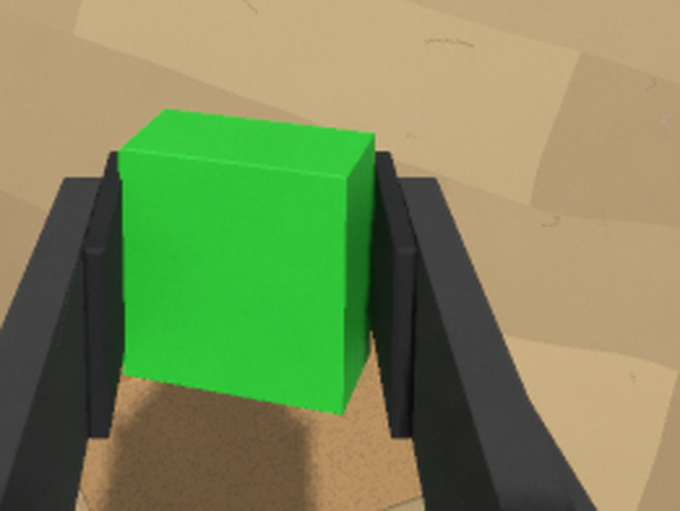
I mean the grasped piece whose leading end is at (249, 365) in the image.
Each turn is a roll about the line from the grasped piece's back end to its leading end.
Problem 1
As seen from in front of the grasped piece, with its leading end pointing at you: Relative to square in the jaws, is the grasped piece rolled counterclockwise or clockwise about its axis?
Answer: counterclockwise

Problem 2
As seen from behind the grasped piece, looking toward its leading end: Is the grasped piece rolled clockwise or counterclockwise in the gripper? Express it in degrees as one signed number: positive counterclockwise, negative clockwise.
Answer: -18
